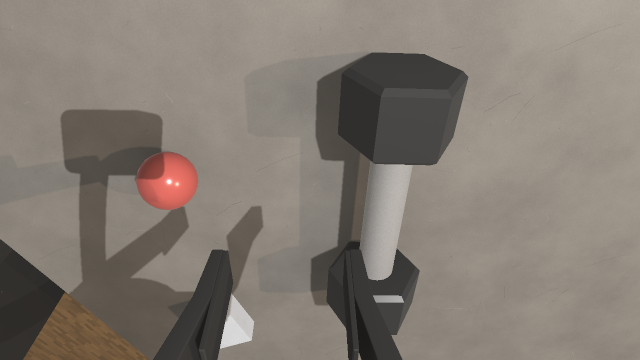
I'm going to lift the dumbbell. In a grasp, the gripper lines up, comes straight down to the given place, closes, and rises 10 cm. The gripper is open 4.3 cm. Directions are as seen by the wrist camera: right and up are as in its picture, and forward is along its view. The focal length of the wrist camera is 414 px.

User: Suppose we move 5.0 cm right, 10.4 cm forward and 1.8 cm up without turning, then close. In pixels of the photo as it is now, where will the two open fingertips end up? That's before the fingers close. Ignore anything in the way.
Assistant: [345, 204] and [413, 204]

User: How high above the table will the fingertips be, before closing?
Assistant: 2.2 cm

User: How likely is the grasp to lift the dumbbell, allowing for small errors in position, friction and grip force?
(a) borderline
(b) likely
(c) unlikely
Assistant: b

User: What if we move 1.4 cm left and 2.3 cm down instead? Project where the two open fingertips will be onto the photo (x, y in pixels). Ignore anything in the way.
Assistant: [193, 327] and [305, 326]

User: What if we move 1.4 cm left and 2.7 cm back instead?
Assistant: [170, 283] and [305, 283]

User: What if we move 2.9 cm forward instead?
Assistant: [244, 253] and [340, 253]
